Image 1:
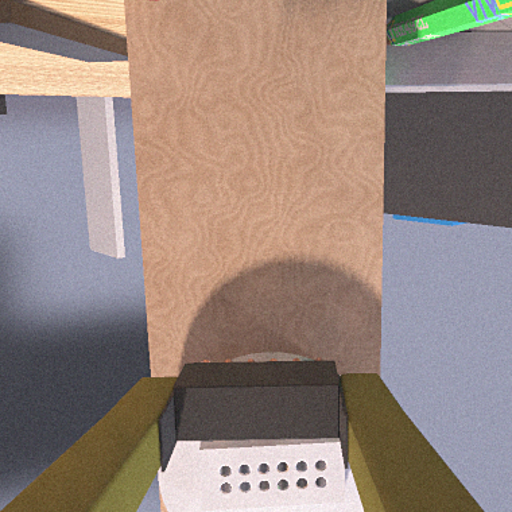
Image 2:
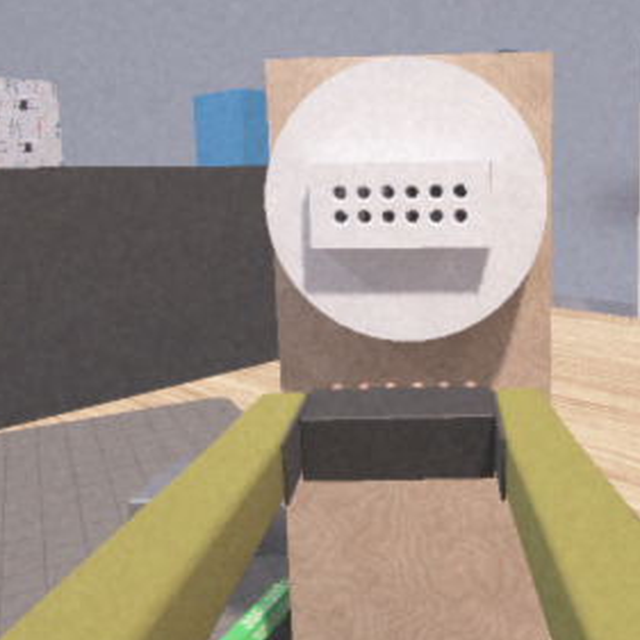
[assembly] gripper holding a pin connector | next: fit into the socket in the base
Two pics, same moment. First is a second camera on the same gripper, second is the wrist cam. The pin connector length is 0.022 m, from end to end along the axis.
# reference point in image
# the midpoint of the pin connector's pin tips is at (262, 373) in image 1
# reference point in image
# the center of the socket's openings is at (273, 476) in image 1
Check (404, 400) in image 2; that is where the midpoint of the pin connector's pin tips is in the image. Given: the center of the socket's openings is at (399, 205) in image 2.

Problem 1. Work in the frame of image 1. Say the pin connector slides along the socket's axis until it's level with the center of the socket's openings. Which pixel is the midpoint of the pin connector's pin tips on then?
(260, 347)
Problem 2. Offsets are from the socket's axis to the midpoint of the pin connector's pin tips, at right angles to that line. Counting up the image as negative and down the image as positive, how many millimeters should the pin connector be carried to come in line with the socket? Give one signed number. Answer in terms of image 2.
-36.6 mm
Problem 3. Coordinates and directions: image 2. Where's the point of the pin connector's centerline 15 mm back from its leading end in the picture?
(400, 431)
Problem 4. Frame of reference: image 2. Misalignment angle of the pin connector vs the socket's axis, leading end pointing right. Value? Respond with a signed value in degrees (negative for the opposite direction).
-4
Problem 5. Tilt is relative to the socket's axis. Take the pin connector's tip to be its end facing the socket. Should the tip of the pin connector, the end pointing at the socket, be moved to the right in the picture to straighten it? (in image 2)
Yes
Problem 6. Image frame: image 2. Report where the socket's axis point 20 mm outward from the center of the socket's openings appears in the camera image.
(385, 210)
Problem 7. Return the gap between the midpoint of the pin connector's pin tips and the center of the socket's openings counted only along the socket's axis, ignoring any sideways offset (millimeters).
17.5
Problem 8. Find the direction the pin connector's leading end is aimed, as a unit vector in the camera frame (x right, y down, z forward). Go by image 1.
[-0.01, -0.18, 0.98]
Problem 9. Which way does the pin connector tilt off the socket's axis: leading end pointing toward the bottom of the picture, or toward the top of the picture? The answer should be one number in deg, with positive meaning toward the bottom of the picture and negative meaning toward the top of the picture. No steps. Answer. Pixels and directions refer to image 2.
-3
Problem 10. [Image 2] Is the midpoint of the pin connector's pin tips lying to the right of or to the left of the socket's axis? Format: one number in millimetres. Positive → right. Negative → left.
+3.0
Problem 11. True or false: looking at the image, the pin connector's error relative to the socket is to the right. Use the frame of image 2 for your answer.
True
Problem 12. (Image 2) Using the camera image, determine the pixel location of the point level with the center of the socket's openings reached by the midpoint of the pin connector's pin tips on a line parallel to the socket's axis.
(414, 374)
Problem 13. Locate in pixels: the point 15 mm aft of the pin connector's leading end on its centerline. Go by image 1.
(259, 399)
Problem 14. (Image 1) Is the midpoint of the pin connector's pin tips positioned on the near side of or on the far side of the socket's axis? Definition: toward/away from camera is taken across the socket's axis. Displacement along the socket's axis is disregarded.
Near side
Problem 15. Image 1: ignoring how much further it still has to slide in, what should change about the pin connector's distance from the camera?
make it farther
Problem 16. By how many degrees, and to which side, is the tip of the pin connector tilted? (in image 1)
4° to the right
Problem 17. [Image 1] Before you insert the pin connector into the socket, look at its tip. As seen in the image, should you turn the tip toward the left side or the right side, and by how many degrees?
The left side, 4 degrees
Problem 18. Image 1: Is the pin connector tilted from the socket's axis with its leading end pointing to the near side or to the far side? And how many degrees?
3° to the far side
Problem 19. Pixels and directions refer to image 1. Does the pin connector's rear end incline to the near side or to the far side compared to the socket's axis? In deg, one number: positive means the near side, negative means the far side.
+3
